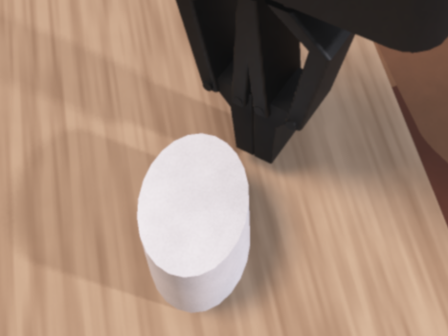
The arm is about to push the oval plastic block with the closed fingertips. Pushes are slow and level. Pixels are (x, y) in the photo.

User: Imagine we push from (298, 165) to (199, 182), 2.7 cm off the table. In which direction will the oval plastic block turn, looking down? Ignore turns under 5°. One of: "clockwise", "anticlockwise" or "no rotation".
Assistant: anticlockwise
